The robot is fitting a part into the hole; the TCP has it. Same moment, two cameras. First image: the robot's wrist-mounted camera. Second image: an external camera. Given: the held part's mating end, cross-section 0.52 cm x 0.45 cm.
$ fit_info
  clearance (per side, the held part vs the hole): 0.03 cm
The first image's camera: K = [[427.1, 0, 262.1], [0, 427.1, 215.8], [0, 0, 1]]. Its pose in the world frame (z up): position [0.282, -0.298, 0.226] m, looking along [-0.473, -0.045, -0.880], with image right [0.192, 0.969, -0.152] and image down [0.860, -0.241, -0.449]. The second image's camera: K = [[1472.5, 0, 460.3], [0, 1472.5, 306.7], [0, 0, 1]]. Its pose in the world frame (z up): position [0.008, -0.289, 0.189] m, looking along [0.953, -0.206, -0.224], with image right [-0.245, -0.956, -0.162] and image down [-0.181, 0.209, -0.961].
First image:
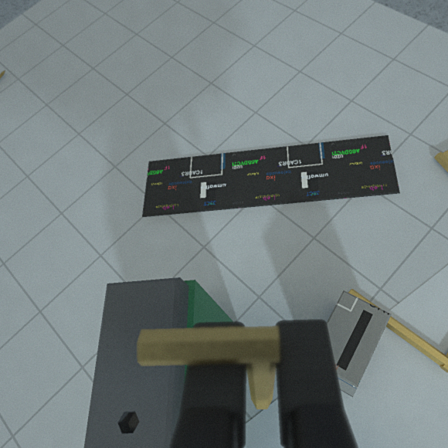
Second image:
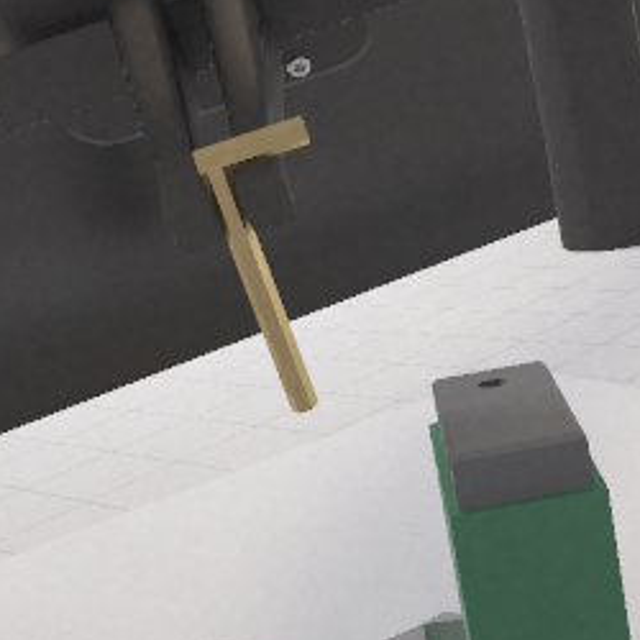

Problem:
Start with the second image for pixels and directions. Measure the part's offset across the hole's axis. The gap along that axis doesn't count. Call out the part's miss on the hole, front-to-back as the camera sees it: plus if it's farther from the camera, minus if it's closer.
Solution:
-3.6 mm

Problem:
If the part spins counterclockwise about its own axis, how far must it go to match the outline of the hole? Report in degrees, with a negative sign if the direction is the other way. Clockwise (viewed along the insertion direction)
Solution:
0.0

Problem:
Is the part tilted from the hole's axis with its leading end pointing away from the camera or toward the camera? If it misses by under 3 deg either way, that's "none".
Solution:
away

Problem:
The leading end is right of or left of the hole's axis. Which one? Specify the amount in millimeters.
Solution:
34.8 mm left

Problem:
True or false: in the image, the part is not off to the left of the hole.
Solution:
False

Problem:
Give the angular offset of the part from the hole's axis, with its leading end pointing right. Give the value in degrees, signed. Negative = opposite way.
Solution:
+8.8

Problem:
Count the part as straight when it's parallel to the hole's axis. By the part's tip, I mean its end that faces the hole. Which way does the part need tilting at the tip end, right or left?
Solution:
Left
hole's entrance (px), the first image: (128, 422)
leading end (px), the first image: (261, 399)
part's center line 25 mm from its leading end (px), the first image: (261, 378)
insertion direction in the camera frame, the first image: [0.15, 0.45, 0.88]
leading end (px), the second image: (306, 408)
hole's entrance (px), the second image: (491, 383)
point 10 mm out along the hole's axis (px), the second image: (482, 332)
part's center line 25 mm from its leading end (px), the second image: (259, 285)
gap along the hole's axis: 2.8 mm
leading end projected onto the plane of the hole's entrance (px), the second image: (308, 422)
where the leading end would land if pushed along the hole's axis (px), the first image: (263, 400)

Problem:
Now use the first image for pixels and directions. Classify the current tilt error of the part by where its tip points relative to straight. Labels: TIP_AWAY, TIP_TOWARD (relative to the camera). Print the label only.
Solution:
TIP_AWAY

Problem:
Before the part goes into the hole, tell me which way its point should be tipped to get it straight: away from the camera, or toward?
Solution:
Toward
